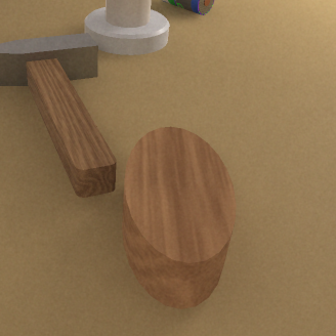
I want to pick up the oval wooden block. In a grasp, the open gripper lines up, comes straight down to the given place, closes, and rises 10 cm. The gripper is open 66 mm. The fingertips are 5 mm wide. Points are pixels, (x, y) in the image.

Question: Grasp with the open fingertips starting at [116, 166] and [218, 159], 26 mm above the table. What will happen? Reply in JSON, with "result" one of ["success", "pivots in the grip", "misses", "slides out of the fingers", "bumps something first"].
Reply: {"result": "success"}
